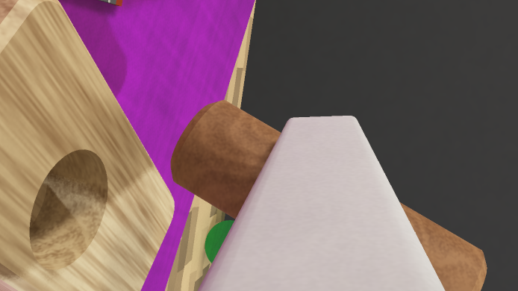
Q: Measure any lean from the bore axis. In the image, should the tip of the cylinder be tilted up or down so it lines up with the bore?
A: down

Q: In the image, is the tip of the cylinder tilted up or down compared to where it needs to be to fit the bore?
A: up

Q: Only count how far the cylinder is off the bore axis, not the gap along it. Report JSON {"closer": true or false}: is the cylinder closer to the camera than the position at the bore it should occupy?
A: {"closer": false}

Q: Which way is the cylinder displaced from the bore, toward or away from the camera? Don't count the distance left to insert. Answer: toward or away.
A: away

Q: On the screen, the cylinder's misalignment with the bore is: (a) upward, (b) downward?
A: (a) upward

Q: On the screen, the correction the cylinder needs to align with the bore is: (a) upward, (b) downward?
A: (b) downward

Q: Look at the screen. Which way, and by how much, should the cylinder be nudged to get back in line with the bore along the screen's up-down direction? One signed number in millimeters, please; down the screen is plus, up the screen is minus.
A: +19.8 mm

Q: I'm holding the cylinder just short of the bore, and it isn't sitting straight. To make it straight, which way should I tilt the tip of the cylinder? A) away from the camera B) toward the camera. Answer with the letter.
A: A

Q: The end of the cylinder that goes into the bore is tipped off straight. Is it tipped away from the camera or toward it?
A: toward
